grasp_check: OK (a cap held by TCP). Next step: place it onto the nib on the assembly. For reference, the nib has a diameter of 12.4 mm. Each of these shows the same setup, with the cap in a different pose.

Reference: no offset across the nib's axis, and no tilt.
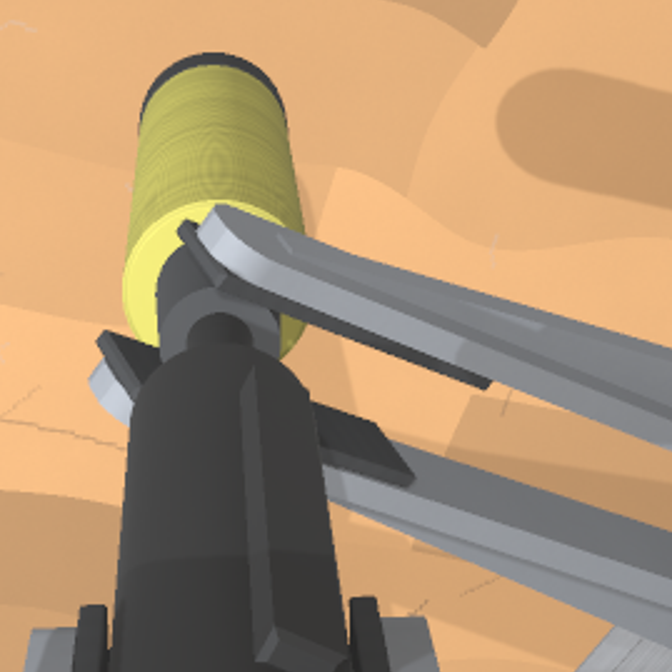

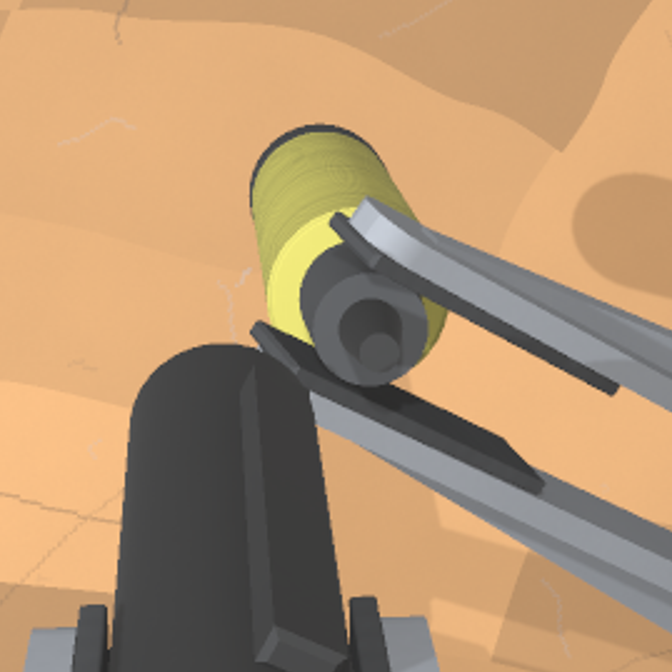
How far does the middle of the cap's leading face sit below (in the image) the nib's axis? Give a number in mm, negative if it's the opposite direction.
1.6
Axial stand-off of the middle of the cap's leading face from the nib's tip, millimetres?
Hard to tell when looking along the axis: about 8 to 27 mm. A side view would help.

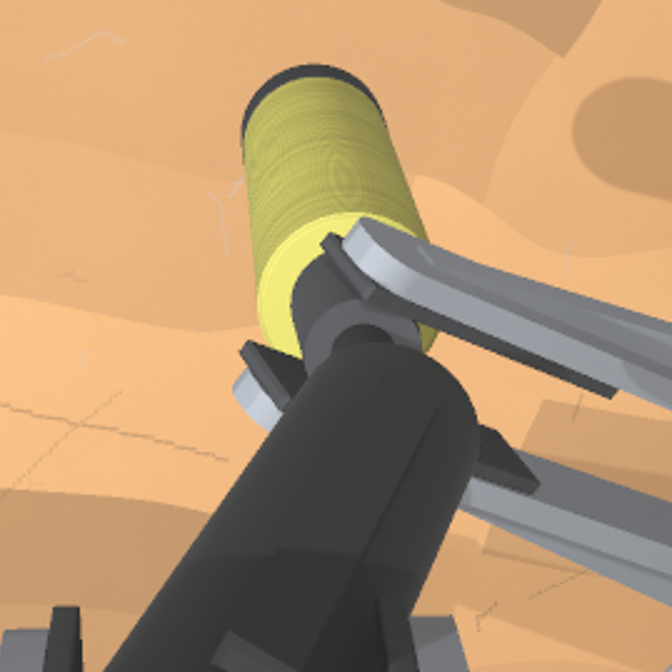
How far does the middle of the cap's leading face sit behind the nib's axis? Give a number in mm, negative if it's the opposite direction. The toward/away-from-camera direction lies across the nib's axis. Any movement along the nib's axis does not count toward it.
-2.9
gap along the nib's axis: 15.5 mm

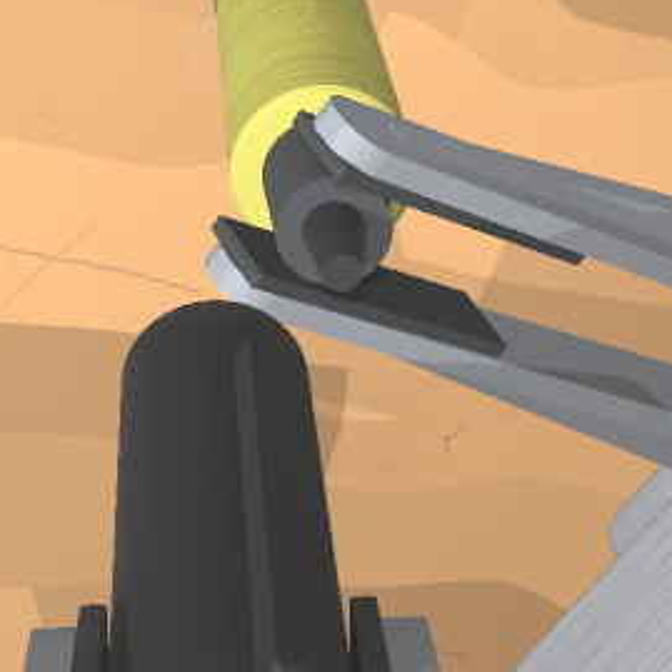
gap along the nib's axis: 19.4 mm

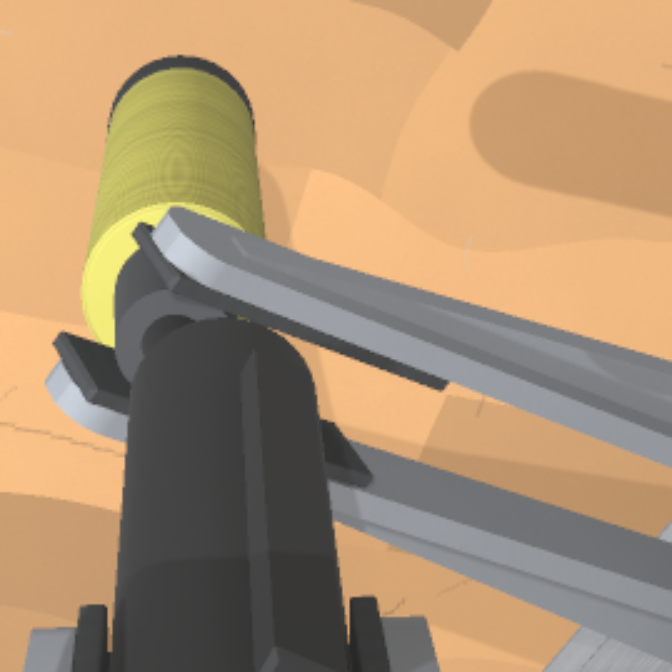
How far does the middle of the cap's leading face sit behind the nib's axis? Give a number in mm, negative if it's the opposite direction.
-3.2
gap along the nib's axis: 12.4 mm

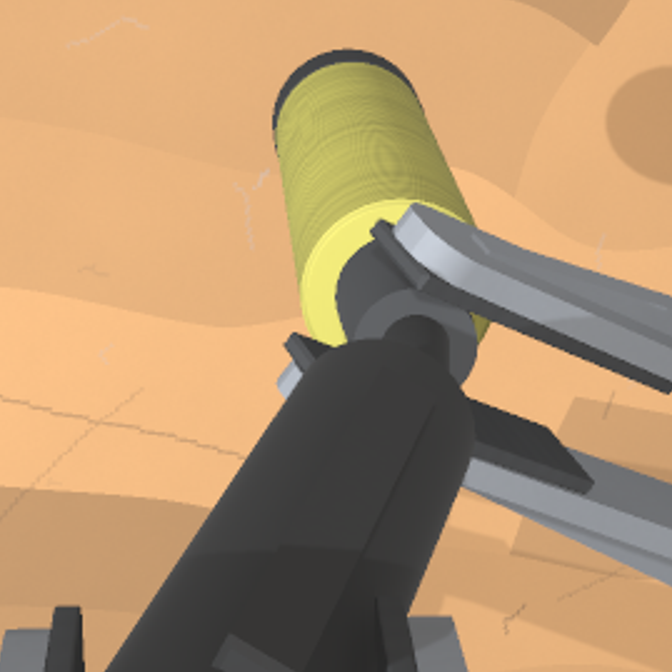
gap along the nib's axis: 7.4 mm

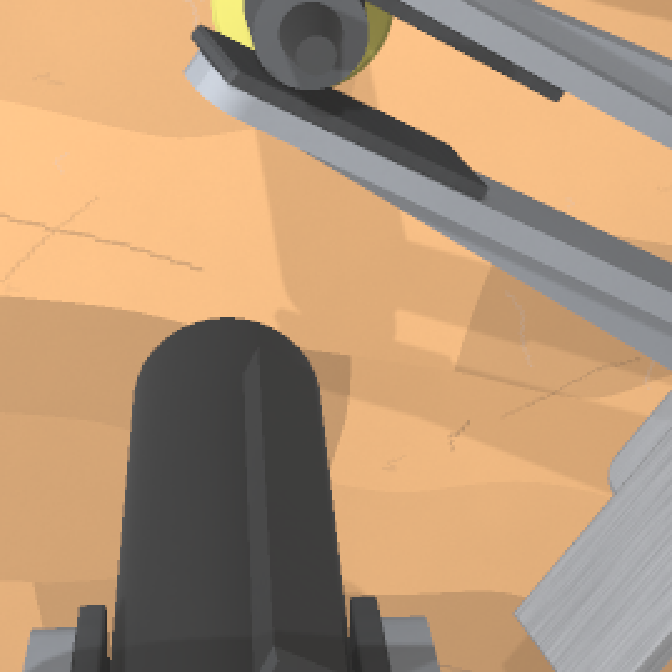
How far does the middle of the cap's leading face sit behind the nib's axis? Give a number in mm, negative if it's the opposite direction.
21.4
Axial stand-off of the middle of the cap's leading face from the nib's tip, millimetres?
Hard to tell when looking along the axis: about 16 to 35 mm. A side view would help.

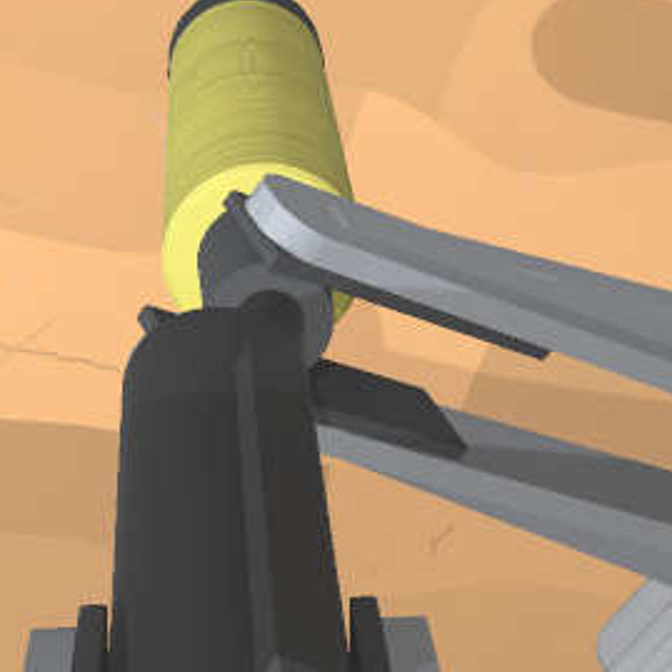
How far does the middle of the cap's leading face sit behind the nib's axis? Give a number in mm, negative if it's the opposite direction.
0.9
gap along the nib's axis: 1.6 mm
